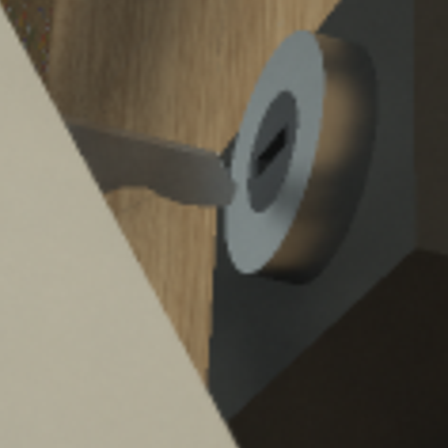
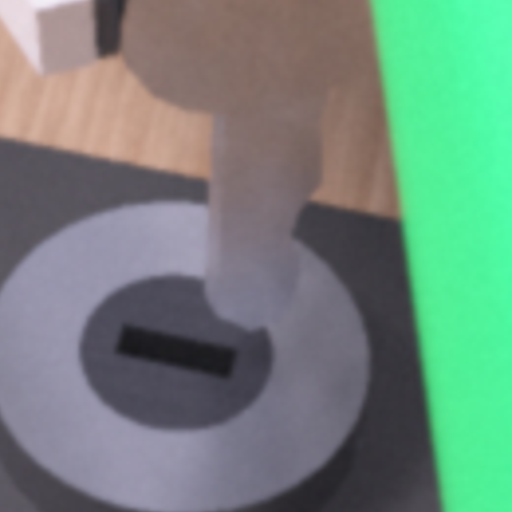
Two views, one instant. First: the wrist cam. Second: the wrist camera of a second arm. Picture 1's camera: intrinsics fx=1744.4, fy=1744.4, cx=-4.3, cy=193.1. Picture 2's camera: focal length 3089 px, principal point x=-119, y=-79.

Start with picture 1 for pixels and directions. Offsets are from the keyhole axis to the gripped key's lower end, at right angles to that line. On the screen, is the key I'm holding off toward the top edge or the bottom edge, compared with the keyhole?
bottom

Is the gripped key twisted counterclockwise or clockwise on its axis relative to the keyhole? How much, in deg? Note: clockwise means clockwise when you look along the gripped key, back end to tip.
35 deg counterclockwise

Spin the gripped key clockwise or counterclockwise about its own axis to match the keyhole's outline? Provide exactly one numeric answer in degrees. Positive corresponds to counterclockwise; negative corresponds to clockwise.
-35

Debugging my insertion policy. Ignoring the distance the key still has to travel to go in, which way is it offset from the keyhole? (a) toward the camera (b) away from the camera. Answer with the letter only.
b

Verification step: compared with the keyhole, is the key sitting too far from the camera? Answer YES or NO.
YES
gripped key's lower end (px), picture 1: x=232, y=192
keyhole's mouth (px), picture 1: x=272, y=151
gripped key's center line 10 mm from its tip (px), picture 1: x=146, y=171
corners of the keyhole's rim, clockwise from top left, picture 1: x=287, y=121, x=287, y=143, x=256, y=180, x=257, y=158
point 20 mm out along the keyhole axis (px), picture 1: x=96, y=108
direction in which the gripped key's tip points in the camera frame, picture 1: [0.96, 0.22, 0.18]
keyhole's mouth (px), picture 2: x=176, y=351
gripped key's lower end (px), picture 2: x=260, y=315
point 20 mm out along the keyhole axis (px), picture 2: x=183, y=169
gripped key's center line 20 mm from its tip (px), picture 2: x=272, y=128
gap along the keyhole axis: 2.3 mm
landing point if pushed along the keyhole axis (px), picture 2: x=258, y=335
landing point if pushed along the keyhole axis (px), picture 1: x=252, y=197
